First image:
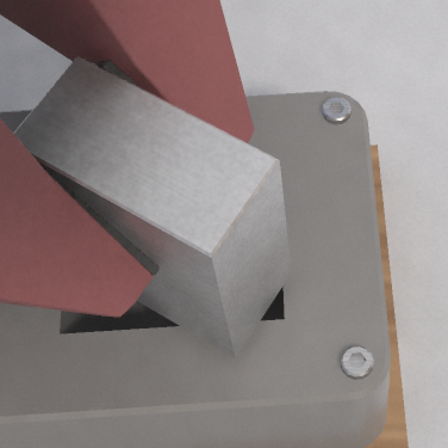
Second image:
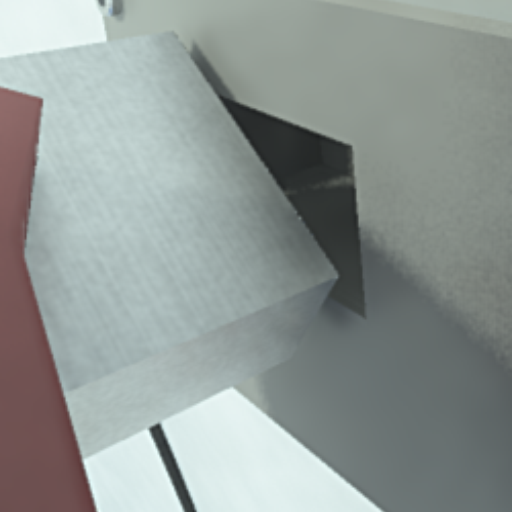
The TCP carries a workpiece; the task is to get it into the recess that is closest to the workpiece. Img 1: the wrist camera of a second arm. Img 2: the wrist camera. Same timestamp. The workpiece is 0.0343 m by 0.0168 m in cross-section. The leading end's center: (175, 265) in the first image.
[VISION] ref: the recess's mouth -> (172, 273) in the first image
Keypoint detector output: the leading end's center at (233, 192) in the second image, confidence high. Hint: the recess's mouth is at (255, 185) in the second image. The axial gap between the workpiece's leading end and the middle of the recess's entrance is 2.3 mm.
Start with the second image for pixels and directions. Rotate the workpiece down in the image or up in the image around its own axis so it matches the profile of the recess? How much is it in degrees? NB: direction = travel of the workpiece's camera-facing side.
up, 34°
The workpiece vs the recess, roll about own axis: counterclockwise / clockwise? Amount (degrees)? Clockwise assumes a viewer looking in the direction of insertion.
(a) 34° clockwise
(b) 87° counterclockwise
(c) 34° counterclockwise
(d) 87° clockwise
a
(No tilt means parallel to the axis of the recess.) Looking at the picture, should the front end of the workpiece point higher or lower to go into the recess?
higher
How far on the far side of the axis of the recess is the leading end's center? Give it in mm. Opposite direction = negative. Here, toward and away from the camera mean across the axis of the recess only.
+0.9
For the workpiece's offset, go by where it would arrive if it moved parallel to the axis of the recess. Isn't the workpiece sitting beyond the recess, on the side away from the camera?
Yes
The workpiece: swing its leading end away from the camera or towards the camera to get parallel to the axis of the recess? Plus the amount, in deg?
towards, 1°
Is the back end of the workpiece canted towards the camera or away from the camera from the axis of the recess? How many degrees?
towards, 1°
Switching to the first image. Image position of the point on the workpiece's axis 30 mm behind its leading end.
(150, 179)
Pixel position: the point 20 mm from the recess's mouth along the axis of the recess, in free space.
(156, 215)
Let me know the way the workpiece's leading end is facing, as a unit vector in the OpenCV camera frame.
[0.02, 0.53, 0.85]
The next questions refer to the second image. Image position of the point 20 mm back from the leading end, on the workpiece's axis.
(46, 251)
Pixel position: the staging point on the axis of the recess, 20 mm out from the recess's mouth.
(76, 250)
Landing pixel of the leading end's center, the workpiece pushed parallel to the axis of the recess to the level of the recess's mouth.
(252, 185)
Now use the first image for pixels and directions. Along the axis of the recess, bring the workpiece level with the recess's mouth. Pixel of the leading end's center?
(177, 271)
